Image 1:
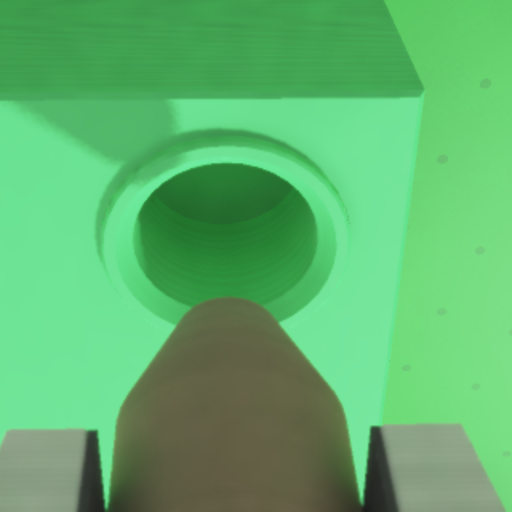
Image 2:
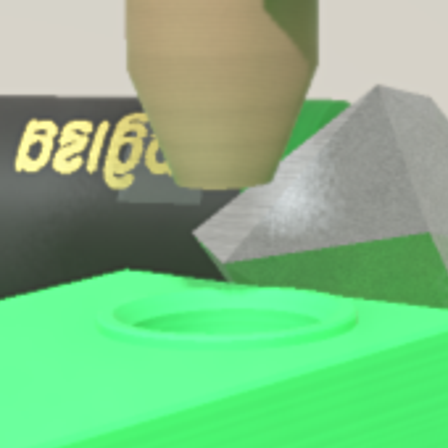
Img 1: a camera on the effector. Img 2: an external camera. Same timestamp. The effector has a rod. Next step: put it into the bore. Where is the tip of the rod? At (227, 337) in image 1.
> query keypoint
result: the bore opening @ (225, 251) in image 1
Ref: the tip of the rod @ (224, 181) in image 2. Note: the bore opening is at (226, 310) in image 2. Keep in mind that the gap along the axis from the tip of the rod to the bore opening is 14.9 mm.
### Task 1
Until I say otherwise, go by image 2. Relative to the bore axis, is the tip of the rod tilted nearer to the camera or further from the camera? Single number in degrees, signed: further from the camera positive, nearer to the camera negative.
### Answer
0

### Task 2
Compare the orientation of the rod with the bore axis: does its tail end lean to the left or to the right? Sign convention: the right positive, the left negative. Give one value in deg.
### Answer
0
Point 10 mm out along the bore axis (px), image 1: (227, 306)
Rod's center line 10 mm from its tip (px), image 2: (223, 92)
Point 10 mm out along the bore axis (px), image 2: (225, 224)
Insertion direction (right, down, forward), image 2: [0.04, 0.95, 0.31]
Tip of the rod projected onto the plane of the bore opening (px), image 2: (225, 310)
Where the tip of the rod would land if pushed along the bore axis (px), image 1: (224, 250)
